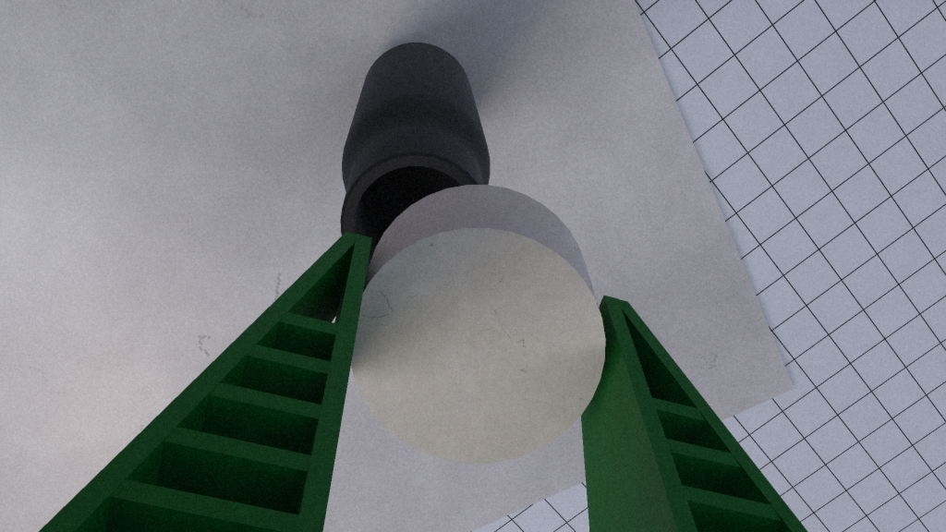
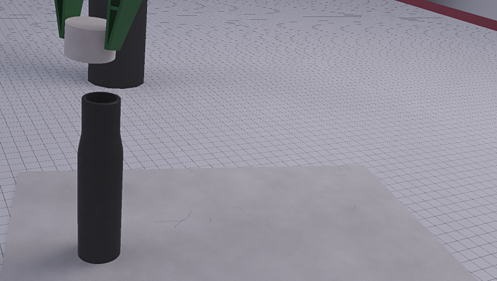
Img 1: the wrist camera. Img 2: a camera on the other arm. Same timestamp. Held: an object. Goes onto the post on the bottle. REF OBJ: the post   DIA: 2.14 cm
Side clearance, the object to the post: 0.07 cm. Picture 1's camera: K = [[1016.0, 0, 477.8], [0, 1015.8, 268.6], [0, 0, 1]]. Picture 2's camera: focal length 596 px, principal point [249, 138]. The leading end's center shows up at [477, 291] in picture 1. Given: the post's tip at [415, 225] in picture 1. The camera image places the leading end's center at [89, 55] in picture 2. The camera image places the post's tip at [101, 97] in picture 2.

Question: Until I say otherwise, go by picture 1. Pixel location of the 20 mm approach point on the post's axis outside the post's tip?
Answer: [415, 274]

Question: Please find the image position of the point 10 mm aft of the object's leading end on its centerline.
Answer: [477, 322]

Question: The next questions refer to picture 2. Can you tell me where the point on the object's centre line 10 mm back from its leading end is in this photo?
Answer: [90, 37]

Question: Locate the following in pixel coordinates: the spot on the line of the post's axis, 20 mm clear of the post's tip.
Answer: [101, 62]

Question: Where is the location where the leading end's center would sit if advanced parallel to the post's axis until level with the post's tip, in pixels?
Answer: [89, 94]

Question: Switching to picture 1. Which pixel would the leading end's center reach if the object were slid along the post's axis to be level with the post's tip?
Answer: [469, 234]

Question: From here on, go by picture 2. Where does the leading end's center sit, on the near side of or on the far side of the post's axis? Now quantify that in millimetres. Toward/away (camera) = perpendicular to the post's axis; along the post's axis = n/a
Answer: 4 mm to the far side

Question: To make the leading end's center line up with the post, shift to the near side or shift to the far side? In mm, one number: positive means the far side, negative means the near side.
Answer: -4

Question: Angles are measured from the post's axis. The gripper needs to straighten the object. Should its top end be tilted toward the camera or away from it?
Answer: away

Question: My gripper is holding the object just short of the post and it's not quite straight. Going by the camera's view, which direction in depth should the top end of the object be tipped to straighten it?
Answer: Away from the camera

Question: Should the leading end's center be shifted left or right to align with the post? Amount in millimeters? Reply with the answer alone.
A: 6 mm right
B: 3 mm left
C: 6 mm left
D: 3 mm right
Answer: A

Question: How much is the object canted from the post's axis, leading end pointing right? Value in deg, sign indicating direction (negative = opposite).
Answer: -3
